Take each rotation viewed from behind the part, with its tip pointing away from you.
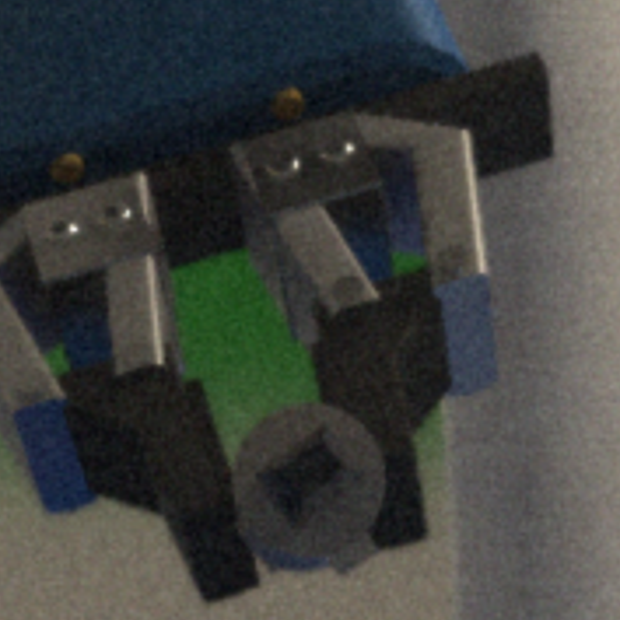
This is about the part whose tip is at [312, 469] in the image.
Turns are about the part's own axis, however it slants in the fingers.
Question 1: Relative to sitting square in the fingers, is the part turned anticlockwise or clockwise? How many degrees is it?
clockwise, 21°
